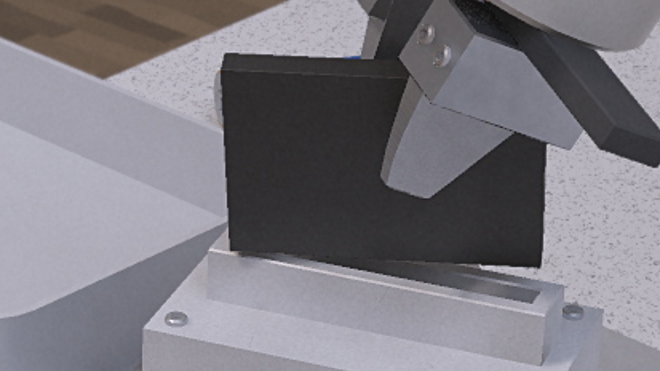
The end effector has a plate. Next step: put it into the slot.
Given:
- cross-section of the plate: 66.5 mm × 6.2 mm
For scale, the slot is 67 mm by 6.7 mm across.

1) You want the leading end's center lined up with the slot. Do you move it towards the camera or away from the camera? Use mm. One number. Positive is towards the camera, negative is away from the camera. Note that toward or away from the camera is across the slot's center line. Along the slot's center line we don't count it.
0.1
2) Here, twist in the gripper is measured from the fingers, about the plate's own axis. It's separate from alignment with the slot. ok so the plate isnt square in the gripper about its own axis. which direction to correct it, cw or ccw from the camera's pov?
ccw
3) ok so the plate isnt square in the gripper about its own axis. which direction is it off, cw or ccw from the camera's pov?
cw
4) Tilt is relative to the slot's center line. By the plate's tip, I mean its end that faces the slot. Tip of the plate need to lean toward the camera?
Yes
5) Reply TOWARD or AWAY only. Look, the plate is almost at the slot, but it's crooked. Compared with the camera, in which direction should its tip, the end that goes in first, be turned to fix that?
TOWARD
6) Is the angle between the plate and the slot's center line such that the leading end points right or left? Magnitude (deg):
3° right
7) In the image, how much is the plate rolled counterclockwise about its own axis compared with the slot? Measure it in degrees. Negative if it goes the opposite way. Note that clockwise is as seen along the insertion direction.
12
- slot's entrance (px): (384, 266)
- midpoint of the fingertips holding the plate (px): (385, 164)
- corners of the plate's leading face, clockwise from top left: (233, 233), (543, 250), (541, 269), (229, 251)
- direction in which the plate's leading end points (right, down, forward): [0.06, 0.75, 0.66]
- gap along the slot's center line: 3.6 mm
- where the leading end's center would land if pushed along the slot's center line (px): (384, 266)
